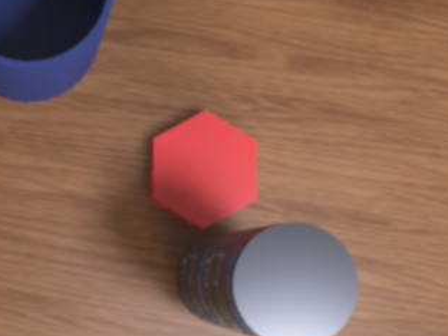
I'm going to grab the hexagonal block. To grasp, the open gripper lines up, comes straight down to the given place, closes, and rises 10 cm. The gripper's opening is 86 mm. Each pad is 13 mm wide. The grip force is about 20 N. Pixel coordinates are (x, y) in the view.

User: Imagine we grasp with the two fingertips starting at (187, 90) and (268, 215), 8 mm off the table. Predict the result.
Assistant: It's held firmly, and lifts cleanly.
